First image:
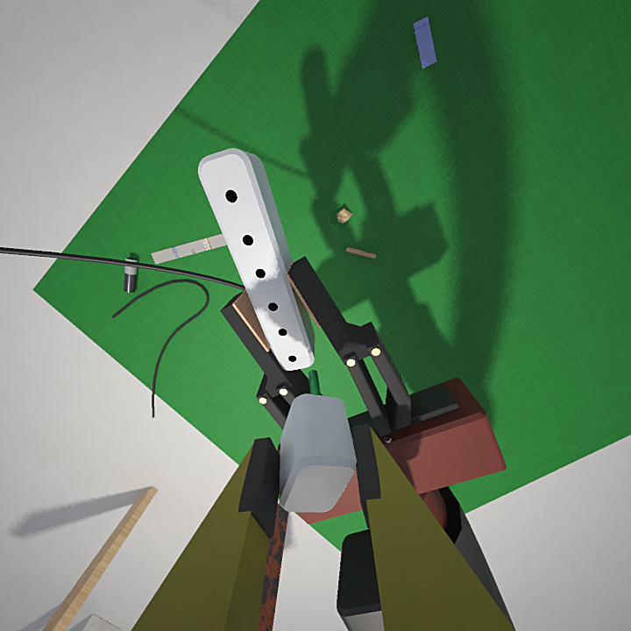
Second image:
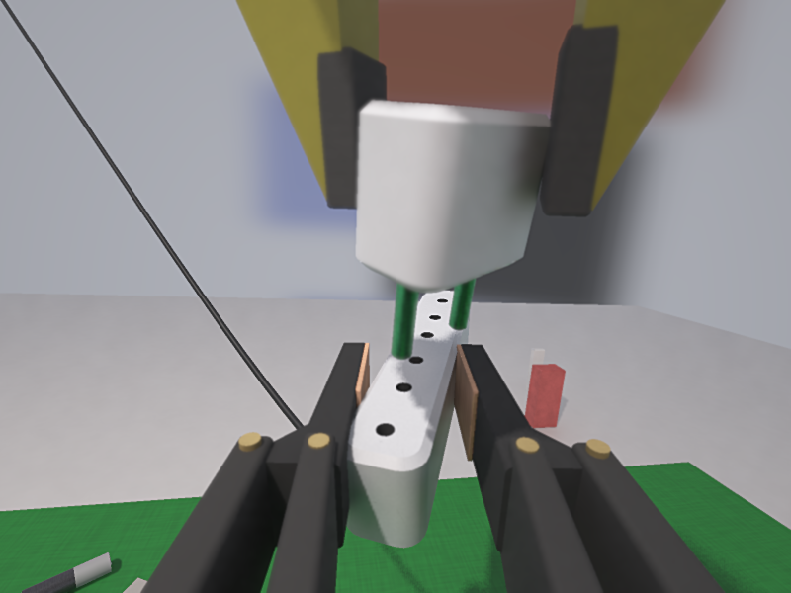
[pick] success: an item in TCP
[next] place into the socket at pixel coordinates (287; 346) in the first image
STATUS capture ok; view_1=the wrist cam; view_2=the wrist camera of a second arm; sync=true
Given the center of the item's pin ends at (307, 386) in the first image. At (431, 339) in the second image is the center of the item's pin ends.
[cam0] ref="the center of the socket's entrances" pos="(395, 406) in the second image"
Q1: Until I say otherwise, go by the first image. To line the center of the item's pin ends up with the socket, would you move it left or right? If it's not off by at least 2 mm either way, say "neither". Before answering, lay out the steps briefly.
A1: Tip at (307, 386), socket at (287, 346)
Gap along the axis ≈ 26.6 mm
Pushed straight in, it lands at (309, 353)
Its miss has a component of 22.9 px right
Scale that way ≈ 1.73 px/mm
Offset = 22.9 / 1.73 = 13.2 mm
So: Left
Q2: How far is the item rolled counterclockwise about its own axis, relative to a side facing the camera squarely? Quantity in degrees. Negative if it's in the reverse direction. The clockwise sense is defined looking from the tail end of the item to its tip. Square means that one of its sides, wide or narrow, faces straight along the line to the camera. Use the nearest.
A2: -19
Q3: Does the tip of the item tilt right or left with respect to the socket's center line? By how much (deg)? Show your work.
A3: Tip at (307, 386)
30 mm back along its center line: (313, 444)
If it were straight, that would be at (304, 443)
The difference has a component of 9.1 px right
At about 2.57 px/mm, that's 9.1 / 2.57 = 3.5 mm
Its tail end leans asin(3.5 / 30) = 7° that way, so its tip points left
So: 7° left
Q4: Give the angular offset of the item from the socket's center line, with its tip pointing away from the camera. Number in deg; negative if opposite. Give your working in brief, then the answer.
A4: Tip at (307, 386)
30 mm back along its center line: (313, 444)
If it were straight, that would be at (304, 443)
The difference has a component of 0.6 px farther from the camera
At about 1.63 px/mm, that's 0.6 / 1.63 = 0.4 mm
Its tail end leans asin(0.4 / 30) = 1° that way, so its tip points closer to the camera
So: -1
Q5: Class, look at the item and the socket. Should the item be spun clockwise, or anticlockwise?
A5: anticlockwise
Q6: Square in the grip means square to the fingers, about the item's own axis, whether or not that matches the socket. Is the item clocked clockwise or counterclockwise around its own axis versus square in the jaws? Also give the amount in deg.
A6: 29° clockwise
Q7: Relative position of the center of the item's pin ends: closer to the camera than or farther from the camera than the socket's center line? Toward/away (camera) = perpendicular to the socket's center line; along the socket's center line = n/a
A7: Farther
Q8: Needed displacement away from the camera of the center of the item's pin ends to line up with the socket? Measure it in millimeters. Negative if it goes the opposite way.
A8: -3.5
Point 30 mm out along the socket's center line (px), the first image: (280, 383)
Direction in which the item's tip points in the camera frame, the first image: [-0.10, -0.51, 0.86]
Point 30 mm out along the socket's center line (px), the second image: (393, 307)
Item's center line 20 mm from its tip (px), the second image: (442, 255)
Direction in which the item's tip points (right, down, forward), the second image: [-0.07, 0.89, 0.46]
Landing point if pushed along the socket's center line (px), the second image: (428, 434)
